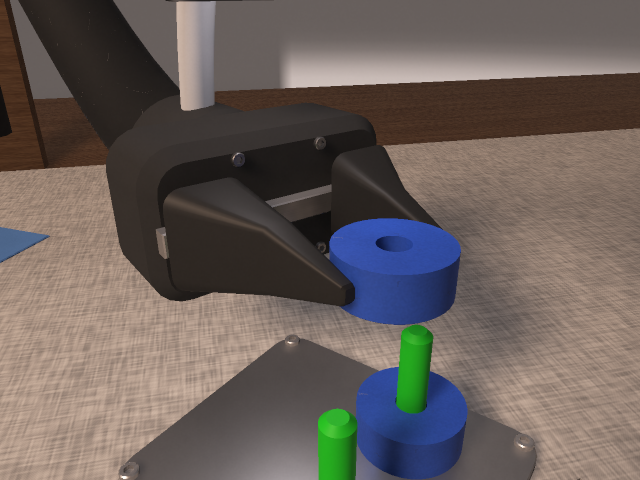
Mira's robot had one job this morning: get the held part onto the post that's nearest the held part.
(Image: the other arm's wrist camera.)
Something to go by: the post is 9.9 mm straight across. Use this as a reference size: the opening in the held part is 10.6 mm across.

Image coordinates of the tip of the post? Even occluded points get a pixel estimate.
(417, 330)
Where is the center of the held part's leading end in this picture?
(391, 289)
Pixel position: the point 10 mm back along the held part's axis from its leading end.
(393, 259)
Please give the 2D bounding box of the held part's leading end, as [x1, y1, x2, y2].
[329, 261, 455, 325]
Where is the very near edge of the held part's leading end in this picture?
(386, 324)
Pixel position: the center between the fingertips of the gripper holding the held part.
(404, 273)
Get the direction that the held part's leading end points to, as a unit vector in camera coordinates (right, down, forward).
[0.00, 0.90, 0.43]
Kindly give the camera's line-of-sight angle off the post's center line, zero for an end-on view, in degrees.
55.2
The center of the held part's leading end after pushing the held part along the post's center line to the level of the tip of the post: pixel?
(388, 333)
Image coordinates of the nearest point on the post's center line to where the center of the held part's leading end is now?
(421, 286)
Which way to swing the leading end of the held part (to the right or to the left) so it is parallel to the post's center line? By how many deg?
0.1° left
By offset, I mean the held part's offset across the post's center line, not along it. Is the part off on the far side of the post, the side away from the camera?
No
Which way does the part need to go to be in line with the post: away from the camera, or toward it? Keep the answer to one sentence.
It needs to go away from the camera.
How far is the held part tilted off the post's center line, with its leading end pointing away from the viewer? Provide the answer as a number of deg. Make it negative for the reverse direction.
-0.5
